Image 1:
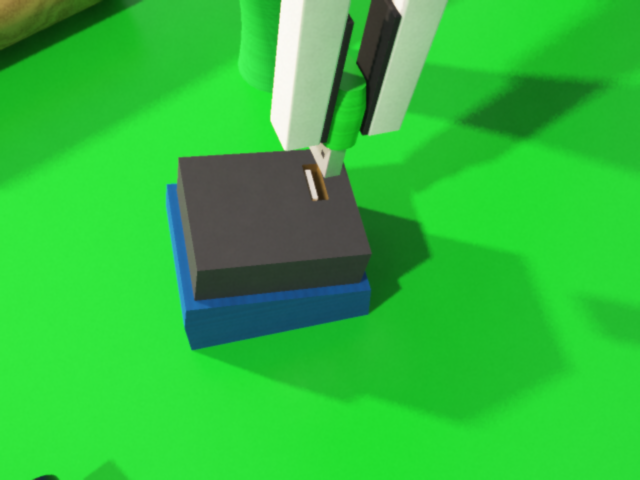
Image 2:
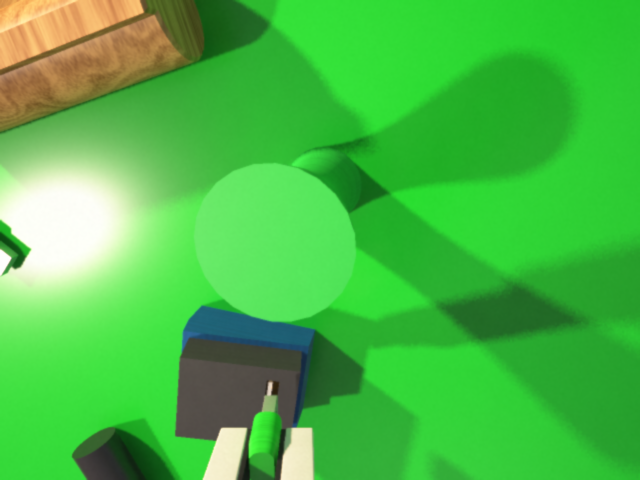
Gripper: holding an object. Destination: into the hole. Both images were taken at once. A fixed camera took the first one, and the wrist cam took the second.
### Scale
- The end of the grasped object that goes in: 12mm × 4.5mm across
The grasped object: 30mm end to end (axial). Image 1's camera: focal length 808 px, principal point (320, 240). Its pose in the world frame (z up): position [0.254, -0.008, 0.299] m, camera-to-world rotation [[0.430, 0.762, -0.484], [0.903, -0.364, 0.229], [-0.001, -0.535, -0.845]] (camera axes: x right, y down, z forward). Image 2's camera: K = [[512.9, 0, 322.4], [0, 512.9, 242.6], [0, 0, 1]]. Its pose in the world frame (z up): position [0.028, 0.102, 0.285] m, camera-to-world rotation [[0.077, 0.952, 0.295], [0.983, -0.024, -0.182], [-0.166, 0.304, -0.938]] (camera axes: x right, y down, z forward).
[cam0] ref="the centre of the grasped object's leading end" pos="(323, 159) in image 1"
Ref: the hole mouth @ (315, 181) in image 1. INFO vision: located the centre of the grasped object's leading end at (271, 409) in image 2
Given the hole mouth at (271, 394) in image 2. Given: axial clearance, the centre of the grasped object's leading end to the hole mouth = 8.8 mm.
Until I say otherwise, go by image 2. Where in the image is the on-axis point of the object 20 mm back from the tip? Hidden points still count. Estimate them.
(265, 447)
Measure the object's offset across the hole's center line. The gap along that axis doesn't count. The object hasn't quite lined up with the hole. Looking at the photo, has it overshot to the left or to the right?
It has overshot to the right.
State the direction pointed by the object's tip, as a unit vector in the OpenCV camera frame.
[0.00, -0.30, 0.95]
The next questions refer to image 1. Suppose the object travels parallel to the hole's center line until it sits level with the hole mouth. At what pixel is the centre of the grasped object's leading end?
(318, 180)
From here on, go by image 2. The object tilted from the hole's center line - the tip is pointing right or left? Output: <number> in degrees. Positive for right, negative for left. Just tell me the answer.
+1
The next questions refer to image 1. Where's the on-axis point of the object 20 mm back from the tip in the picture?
(336, 104)
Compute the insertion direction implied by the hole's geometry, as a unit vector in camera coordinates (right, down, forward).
[-0.17, 0.56, 0.81]
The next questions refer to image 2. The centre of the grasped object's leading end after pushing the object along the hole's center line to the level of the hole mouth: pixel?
(273, 394)
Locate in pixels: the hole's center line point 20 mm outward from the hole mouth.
(266, 430)
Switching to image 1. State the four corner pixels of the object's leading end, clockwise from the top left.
(307, 144), (323, 141), (340, 175), (324, 178)
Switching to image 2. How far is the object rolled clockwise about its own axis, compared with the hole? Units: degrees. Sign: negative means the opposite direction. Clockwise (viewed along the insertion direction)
-8
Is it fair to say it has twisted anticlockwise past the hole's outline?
Yes
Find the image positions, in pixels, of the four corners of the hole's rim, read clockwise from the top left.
(266, 380), (279, 381), (275, 409), (263, 407)
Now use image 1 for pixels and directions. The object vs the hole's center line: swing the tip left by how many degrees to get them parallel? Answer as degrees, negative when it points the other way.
+2
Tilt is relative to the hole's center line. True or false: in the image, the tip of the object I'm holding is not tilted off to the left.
True
